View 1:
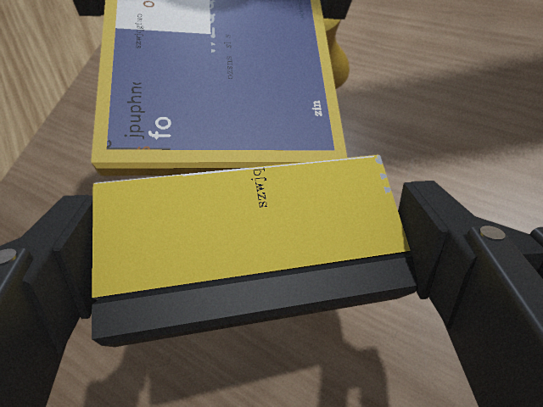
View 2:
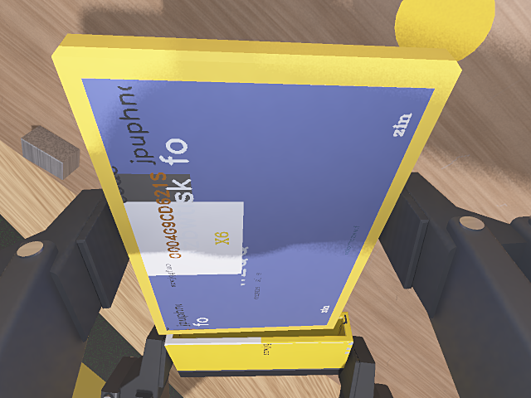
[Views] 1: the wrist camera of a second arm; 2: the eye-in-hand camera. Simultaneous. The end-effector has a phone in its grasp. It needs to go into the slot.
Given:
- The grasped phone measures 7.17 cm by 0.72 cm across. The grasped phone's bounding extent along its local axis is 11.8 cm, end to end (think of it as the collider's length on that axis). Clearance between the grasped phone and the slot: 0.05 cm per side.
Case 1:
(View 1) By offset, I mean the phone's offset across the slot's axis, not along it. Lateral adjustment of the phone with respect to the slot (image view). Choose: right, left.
Right
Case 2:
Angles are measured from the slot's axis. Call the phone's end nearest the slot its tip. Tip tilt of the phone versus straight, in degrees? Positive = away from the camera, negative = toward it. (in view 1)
+2.1°
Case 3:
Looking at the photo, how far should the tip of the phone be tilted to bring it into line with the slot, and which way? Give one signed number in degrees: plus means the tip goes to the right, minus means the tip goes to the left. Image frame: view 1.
4.7°
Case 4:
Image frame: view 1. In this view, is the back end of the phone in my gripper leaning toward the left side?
No
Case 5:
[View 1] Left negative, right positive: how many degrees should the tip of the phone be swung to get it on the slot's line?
4.7°
